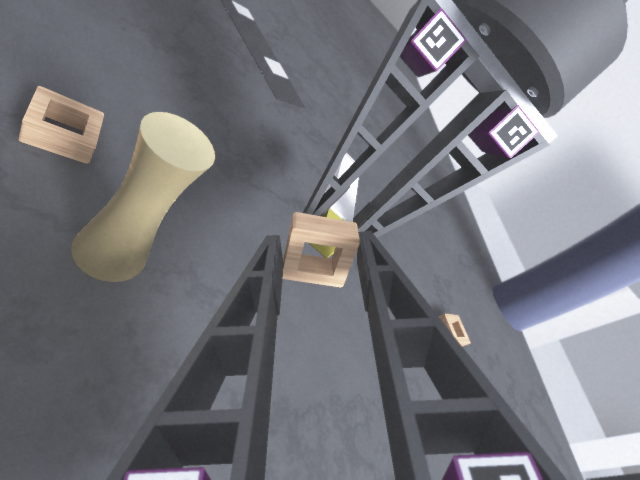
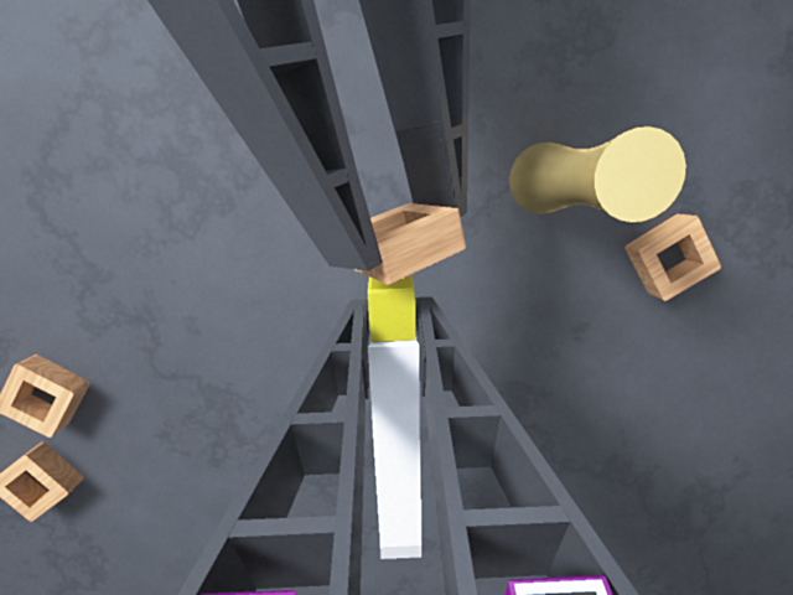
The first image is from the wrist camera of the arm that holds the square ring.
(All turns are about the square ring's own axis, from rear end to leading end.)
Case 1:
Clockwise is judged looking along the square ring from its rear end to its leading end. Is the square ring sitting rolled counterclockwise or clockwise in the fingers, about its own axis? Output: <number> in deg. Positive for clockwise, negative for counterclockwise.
15

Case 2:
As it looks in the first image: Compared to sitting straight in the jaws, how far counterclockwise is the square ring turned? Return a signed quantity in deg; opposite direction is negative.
-15

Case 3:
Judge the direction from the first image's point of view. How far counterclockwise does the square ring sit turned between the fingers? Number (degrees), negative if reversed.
-15

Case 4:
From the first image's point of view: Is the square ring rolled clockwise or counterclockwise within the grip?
Clockwise
